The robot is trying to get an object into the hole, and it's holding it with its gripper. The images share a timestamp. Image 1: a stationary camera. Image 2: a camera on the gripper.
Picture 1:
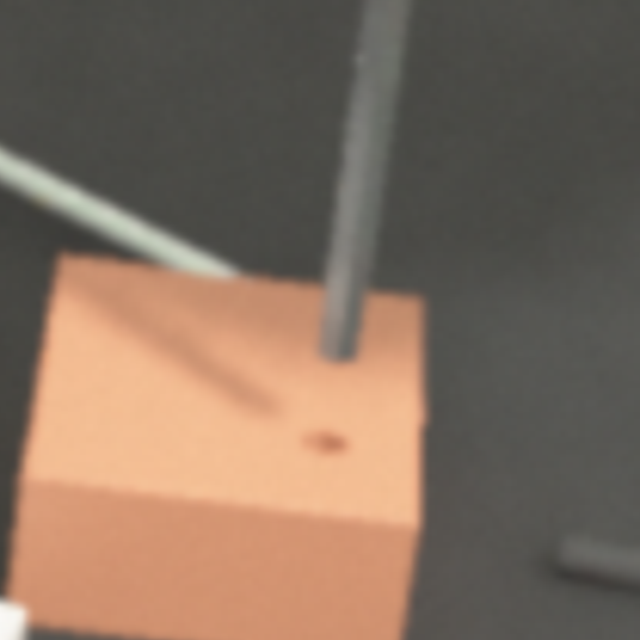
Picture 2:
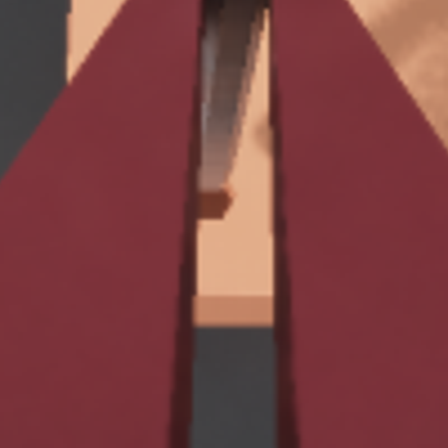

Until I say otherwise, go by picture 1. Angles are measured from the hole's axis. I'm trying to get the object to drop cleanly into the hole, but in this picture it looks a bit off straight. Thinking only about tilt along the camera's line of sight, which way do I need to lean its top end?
Toward the camera
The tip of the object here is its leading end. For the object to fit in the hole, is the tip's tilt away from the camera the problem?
No
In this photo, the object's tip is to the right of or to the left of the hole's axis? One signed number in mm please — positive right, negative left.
0.0
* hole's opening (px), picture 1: [324, 442]
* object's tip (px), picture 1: [336, 357]
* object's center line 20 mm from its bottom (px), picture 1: [362, 180]
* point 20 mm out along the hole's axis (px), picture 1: [349, 272]
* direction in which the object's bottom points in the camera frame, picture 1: [-0.09, 0.86, 0.50]
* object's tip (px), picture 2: [209, 170]
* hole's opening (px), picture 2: [209, 195]
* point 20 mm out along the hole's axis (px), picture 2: [207, 143]
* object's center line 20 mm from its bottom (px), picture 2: [218, 113]
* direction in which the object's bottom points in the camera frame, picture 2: [-0.07, 0.47, 0.88]
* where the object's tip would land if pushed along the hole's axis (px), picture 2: [210, 195]
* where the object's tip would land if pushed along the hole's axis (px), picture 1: [324, 442]
